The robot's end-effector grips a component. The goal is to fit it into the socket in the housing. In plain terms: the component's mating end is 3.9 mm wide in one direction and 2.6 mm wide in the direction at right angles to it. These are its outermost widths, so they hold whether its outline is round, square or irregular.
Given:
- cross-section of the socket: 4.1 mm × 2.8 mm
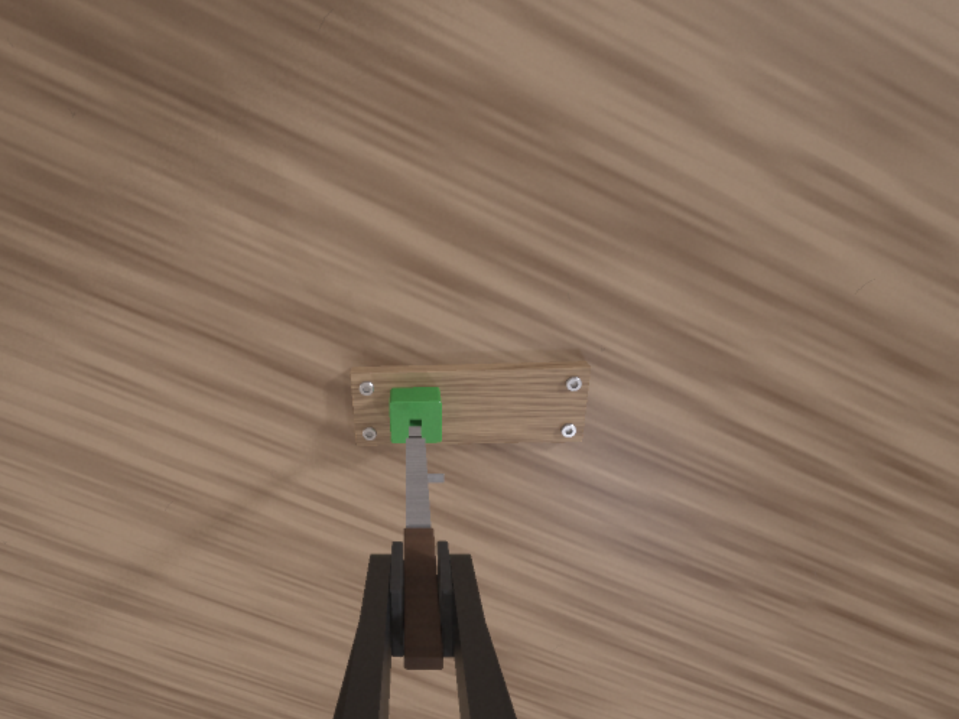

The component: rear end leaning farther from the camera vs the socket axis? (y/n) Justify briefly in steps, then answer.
If it were straight, the component would be seen about 30° from end-on
It's seen about 33° from end-on
Its rear end leans 33 - 30 = 3° farther from the camera, so its tip points closer to the camera
=> yes

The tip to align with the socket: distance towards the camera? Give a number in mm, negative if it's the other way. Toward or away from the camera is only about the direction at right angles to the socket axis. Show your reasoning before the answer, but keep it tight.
Tip at (414, 429), socket at (415, 423)
Gap along the axis ≈ 6.5 mm
Pushed straight in, it lands at (414, 419)
Its miss has a component of 3.3 px closer to the camera
Scale that way ≈ 2.62 px/mm
Offset = 3.3 / 2.62 = 1.3 mm
=> -1.3

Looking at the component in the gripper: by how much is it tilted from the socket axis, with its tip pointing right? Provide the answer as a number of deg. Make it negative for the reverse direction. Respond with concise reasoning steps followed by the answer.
Tip at (414, 429)
50 mm back along its center line: (419, 546)
If it were straight, that would be at (416, 539)
The difference has a component of 2.2 px right
At about 4.3 px/mm, that's 2.2 / 4.3 = 0.5 mm
Its rear end leans asin(0.5 / 50) = 1° that way, so its tip points left
=> -1

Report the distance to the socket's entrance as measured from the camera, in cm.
17.2 cm

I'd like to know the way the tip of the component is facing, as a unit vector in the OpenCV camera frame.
[0.04, -0.44, 0.90]
